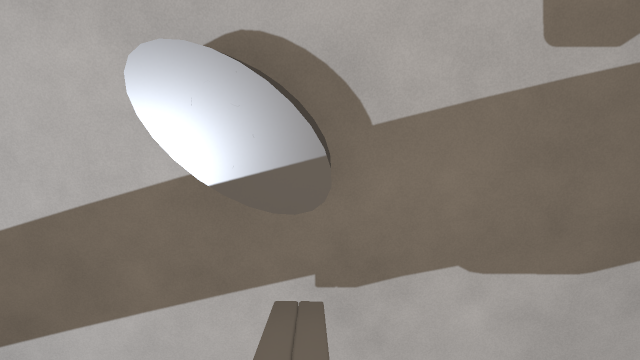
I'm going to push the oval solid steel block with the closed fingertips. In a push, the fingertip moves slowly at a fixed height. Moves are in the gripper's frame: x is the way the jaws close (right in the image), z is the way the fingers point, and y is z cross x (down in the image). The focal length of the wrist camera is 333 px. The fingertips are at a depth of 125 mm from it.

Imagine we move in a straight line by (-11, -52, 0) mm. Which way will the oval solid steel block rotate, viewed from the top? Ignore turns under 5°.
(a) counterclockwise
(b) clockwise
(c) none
a
